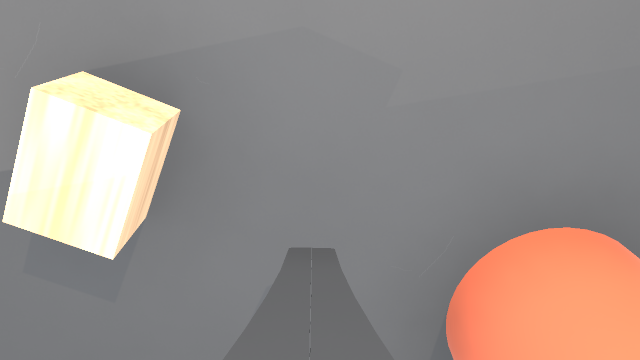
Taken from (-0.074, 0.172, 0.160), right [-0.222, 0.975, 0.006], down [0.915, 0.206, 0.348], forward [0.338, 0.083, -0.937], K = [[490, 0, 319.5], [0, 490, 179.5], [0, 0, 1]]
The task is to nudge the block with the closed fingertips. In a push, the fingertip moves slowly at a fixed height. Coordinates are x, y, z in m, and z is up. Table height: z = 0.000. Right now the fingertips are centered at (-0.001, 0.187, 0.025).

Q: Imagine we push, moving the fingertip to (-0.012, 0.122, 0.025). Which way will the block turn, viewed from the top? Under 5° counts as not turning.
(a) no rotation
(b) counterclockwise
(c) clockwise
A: a
